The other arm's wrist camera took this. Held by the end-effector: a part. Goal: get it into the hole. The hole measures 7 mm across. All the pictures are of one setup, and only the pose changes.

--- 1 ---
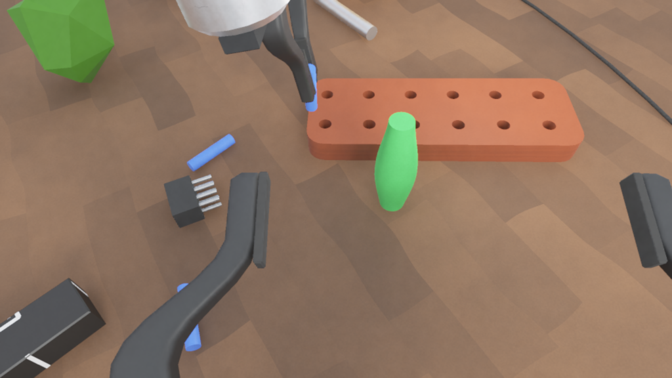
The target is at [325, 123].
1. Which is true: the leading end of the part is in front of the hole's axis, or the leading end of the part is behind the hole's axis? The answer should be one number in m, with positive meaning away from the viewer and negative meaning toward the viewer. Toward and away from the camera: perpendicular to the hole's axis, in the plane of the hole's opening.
0.001
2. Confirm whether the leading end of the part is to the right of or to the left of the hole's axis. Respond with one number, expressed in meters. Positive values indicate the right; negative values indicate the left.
-0.007
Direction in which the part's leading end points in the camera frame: [-0.01, 0.47, 0.88]

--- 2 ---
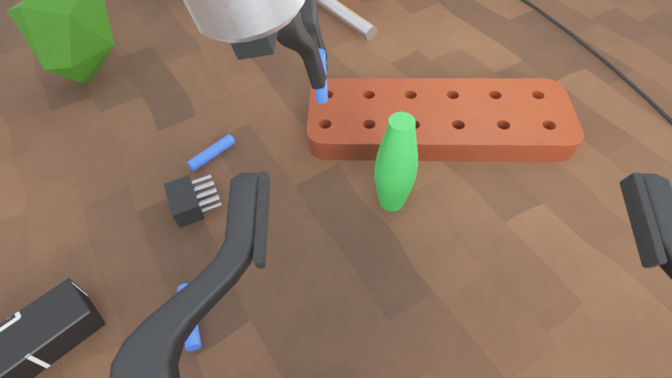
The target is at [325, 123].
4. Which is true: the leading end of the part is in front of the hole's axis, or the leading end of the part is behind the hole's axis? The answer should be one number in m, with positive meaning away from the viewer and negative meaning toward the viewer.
-0.002
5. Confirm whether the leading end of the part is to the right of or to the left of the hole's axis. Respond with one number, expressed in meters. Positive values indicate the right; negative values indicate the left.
-0.001
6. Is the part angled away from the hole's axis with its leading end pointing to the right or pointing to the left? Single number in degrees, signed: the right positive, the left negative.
0.0
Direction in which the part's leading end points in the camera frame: [0.03, 0.60, 0.80]

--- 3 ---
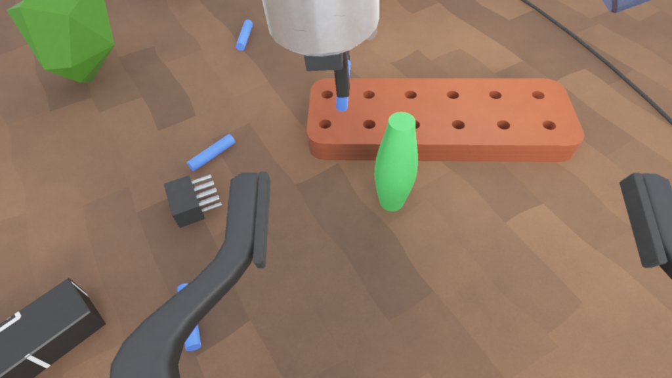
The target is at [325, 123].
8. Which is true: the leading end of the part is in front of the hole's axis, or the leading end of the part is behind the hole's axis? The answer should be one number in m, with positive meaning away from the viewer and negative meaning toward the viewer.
0.001
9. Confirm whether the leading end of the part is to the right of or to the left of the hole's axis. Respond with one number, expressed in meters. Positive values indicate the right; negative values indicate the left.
0.009
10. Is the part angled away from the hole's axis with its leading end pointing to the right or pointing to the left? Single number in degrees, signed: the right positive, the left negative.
-3.2
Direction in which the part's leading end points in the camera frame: [-0.03, 0.62, 0.79]

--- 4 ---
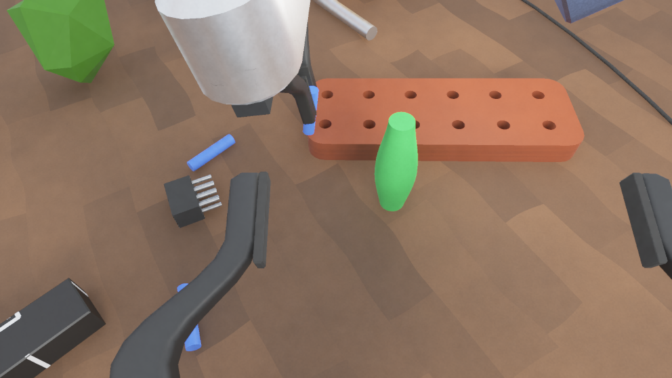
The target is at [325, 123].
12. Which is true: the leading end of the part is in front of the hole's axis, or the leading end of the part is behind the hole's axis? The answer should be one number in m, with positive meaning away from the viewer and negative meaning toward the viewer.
-0.005
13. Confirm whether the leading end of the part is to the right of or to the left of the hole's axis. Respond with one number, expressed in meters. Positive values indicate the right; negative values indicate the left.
-0.009
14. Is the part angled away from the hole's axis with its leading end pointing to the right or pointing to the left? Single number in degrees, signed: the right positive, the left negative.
-8.2
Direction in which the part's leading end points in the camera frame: [-0.11, 0.62, 0.78]

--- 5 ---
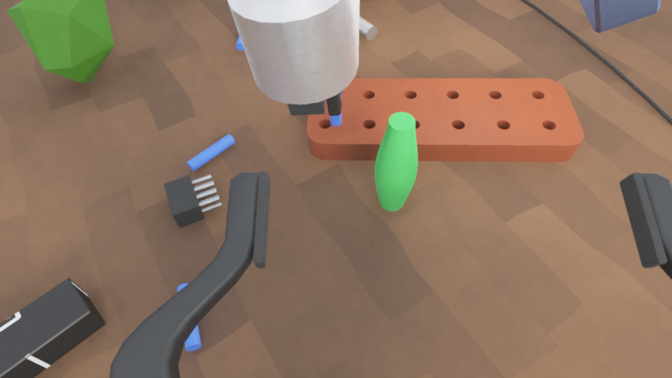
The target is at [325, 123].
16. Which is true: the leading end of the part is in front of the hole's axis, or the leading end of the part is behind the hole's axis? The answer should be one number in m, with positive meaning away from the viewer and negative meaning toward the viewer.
-0.001
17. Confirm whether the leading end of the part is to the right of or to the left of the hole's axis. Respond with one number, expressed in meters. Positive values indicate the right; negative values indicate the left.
0.006
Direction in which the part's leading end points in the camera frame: [0.03, 0.60, 0.80]

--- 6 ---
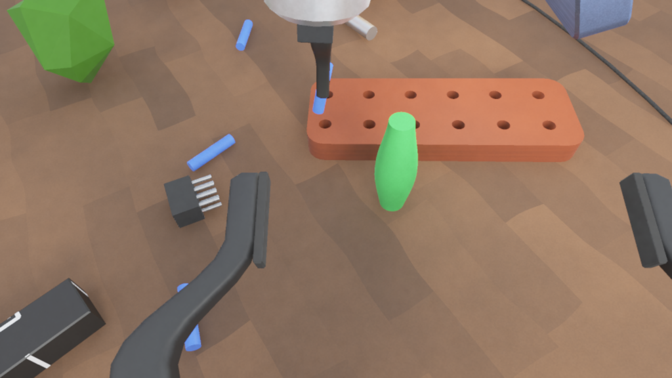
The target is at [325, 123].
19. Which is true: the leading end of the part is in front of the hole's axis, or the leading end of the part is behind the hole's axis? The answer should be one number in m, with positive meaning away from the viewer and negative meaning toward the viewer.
0.003
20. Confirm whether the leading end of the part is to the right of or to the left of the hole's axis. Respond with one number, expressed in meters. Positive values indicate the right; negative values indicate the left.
-0.003
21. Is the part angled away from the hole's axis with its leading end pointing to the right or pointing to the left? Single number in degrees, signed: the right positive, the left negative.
-12.4
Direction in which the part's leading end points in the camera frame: [-0.18, 0.67, 0.72]

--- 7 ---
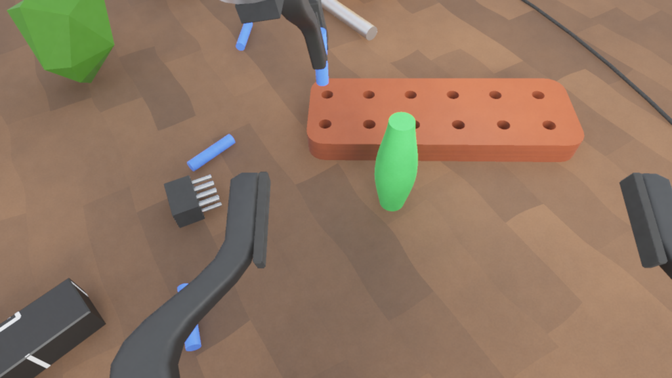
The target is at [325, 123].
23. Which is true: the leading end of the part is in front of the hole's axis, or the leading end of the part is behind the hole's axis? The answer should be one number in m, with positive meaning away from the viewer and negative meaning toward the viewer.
0.000
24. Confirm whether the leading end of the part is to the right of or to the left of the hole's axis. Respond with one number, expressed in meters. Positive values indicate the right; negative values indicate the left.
0.000
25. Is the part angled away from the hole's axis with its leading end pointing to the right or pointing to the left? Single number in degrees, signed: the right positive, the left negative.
0.0
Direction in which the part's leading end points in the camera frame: [0.03, 0.60, 0.80]

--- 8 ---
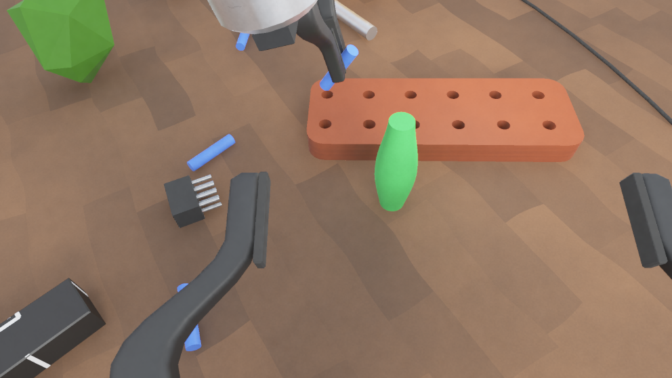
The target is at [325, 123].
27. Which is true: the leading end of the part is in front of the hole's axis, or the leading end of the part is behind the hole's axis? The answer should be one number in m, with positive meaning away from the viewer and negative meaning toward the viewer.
0.003
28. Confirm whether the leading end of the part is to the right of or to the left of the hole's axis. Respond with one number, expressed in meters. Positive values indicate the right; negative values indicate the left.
0.001
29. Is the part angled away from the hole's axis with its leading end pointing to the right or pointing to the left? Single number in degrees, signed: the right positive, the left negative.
-28.7
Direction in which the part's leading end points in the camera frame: [-0.47, 0.39, 0.79]
